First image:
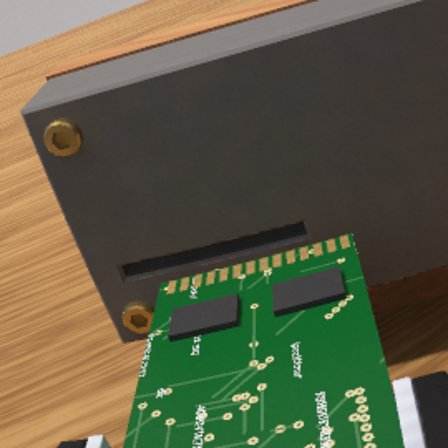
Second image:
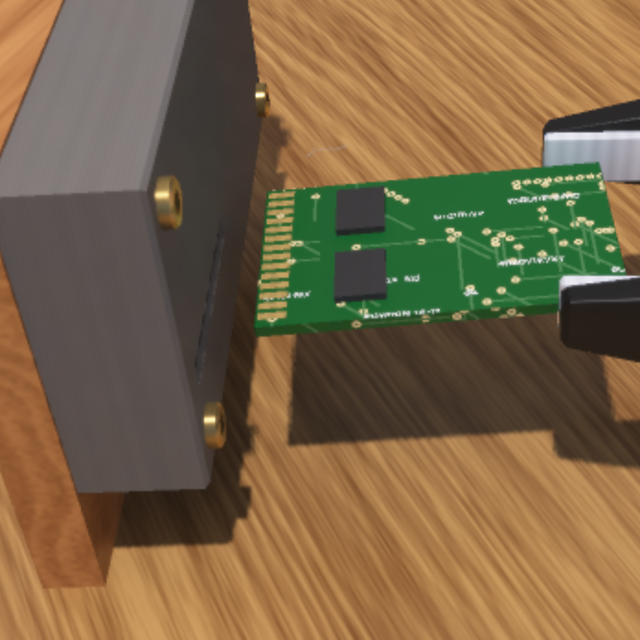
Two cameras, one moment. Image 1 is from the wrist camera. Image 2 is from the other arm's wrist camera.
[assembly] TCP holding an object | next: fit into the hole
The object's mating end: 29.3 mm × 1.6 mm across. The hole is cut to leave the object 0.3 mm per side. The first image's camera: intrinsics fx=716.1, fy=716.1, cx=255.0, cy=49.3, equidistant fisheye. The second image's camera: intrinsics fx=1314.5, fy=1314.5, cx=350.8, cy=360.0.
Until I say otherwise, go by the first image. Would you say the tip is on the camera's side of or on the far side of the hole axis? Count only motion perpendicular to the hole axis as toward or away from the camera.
Camera's side
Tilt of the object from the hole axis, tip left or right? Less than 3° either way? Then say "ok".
ok
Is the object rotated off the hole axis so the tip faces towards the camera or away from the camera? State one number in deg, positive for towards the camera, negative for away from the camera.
-2.0
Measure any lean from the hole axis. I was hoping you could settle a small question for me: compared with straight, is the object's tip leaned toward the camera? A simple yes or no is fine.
No
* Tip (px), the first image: (256, 263)
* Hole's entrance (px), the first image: (212, 253)
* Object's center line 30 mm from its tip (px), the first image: (255, 395)
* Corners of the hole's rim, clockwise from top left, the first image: (120, 267), (303, 223), (307, 235), (125, 278)
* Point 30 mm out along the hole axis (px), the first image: (196, 379)
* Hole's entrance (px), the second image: (211, 294)
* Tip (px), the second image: (261, 259)
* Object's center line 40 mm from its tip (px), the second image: (567, 234)
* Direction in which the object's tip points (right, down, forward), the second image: [-0.99, 0.08, 0.08]
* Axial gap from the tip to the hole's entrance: 5.9 mm
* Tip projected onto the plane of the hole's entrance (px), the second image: (216, 262)
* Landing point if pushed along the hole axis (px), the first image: (256, 243)
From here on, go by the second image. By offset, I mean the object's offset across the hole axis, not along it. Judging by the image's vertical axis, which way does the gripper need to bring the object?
Down
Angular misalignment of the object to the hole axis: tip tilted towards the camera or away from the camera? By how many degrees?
Away, 0.3°
